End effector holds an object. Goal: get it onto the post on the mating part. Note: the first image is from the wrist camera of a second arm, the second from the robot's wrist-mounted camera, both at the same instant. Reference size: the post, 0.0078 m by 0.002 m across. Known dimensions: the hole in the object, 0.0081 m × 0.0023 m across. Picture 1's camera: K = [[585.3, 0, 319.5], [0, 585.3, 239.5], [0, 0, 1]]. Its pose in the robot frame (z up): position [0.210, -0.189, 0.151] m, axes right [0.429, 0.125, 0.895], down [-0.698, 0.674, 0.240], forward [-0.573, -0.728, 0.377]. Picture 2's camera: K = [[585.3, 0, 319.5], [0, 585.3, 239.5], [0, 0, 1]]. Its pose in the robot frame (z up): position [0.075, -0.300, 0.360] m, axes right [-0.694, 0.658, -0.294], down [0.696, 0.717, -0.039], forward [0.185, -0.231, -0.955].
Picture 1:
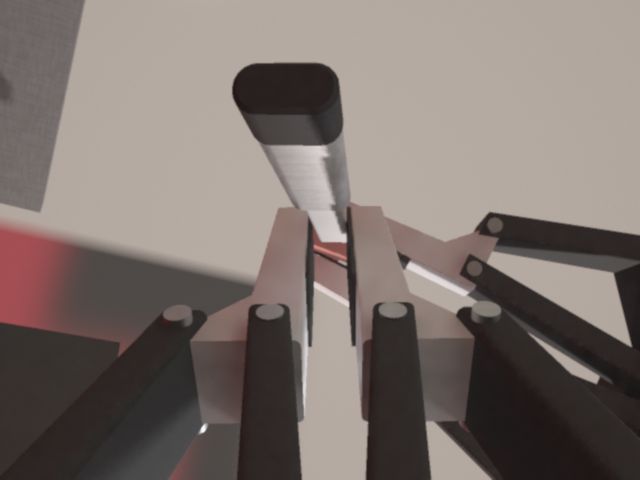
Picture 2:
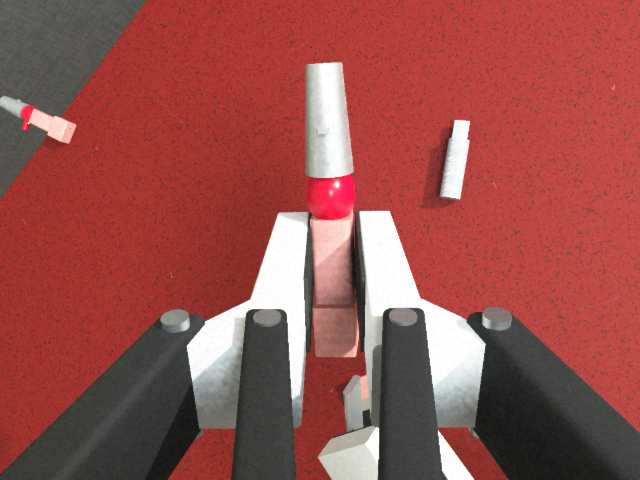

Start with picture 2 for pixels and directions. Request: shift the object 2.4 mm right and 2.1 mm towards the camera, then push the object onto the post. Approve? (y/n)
No. Swing the object's tail end 9° towards the camera, pivoting on its leading end. Twist it 19° clockwise, as seen from its tail end. Then make that move, and slide it straight on.

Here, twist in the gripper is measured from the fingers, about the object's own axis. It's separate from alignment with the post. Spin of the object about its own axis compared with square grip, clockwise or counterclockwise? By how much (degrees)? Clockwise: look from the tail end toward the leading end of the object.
clockwise, 7°

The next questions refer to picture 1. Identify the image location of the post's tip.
[334, 238]

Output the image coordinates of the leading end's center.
[334, 234]

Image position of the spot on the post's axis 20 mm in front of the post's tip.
[338, 249]

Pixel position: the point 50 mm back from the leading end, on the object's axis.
[321, 251]

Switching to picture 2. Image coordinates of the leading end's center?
[338, 342]

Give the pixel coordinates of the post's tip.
[351, 384]

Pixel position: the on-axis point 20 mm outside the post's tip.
[347, 319]

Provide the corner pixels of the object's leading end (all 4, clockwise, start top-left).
[323, 328], [360, 328], [355, 358], [315, 357]

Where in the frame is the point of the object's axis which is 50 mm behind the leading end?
[328, 141]

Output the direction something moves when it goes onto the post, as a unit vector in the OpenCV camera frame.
[0.08, 0.89, 0.45]

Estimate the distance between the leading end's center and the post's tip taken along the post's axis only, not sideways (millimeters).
11.9 mm

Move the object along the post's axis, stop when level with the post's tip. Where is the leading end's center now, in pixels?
[341, 379]

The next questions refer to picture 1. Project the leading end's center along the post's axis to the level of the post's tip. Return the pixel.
[331, 226]
